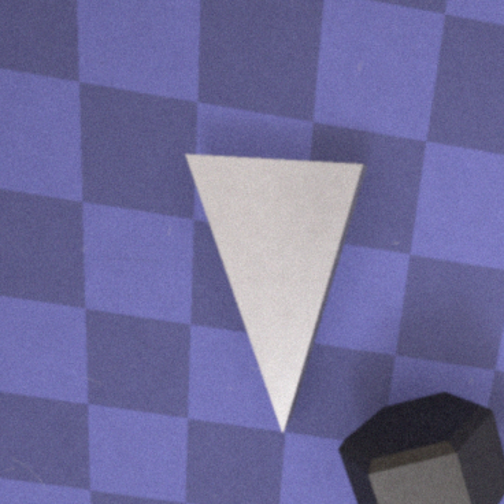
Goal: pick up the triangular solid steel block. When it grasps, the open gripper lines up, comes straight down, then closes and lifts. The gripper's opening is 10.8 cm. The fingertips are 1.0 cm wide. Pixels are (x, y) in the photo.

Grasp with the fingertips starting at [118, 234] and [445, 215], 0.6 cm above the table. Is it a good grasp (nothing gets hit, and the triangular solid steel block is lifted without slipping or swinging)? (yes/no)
yes
